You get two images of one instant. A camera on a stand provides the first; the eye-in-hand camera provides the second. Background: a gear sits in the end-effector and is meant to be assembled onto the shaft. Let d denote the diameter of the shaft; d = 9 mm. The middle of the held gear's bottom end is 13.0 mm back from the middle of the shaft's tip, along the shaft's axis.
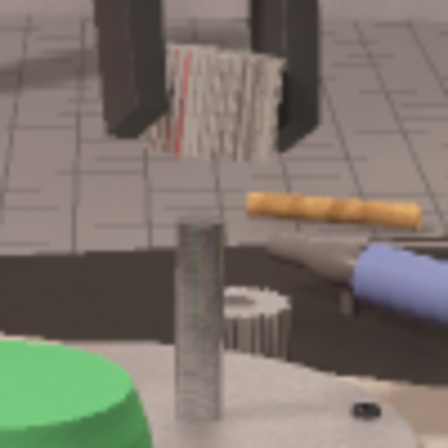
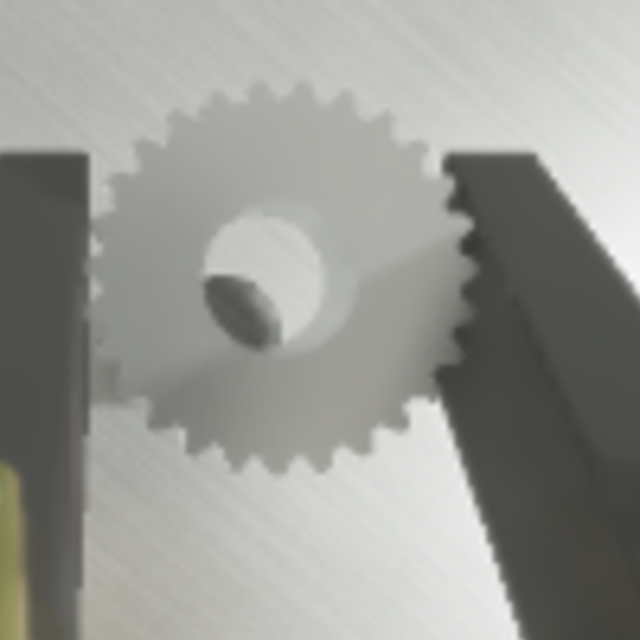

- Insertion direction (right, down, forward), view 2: [-0.14, 0.08, 0.99]
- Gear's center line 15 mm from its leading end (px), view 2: (275, 279)

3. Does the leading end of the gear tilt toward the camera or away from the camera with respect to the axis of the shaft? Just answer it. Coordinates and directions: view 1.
Toward

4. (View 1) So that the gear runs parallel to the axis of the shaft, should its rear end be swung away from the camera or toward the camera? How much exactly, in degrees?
Toward, 8.1 degrees
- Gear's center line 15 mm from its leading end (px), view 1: (217, 71)

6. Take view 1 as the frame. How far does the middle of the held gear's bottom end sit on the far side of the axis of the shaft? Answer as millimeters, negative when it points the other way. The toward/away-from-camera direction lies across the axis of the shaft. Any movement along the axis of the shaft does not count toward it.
-2

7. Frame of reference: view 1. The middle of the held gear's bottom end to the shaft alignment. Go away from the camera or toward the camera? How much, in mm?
Away, 2 mm
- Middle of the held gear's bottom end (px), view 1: (207, 153)
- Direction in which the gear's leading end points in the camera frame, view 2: [0.00, -0.01, 1.00]
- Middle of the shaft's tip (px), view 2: (225, 331)
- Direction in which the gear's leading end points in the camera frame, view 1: [-0.12, 0.97, 0.20]
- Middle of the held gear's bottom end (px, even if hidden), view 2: (257, 281)
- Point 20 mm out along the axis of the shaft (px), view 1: (202, 113)
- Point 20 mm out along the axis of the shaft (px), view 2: (283, 308)
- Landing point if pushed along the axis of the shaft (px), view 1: (206, 222)
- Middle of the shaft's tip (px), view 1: (200, 219)
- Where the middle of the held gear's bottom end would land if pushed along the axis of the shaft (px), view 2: (222, 299)
